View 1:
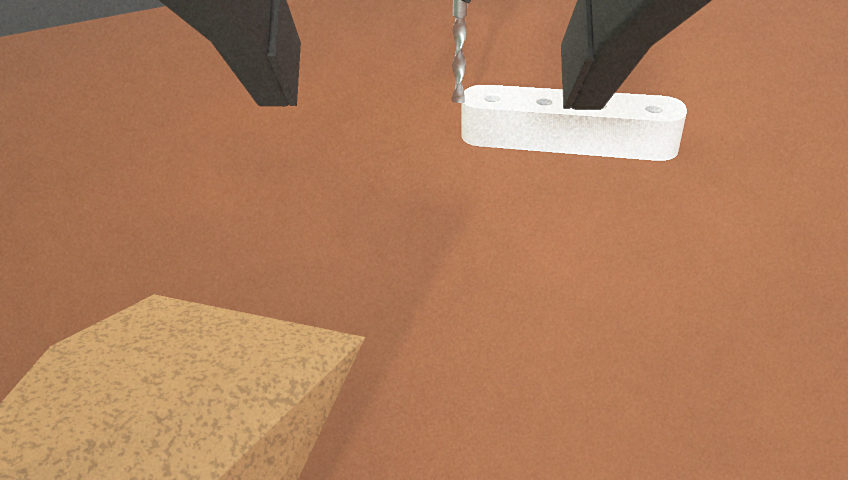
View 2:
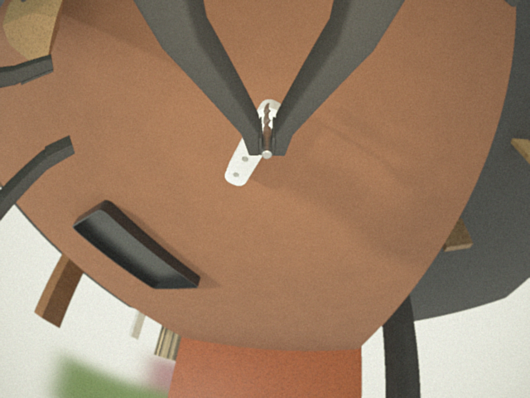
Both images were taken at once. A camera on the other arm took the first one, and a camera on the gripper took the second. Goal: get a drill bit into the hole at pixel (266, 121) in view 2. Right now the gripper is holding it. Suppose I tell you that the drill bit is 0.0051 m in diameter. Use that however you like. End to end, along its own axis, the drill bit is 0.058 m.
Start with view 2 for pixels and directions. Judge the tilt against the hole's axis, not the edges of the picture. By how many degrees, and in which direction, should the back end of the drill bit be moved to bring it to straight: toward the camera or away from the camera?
2°, toward the camera
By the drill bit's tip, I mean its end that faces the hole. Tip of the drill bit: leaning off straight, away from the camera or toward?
Toward
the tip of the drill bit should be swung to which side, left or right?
right
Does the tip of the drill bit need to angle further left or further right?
Further right
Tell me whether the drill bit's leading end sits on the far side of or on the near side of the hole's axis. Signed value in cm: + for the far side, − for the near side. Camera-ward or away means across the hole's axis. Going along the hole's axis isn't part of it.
-1.32
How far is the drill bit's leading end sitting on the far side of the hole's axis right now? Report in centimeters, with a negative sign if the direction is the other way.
-1.32
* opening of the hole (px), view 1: (492, 97)
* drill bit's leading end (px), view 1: (458, 101)
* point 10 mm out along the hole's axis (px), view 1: (492, 73)
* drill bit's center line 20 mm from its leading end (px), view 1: (459, 49)
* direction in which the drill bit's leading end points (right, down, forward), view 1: [0.01, 0.85, 0.53]
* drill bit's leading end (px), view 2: (267, 105)
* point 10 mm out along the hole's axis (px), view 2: (265, 128)
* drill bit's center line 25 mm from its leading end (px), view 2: (267, 122)
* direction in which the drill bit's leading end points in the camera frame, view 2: [0.01, -0.75, 0.66]
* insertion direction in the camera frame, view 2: [0.11, -0.70, 0.70]
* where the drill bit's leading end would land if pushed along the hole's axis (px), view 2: (267, 105)
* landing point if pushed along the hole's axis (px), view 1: (458, 102)
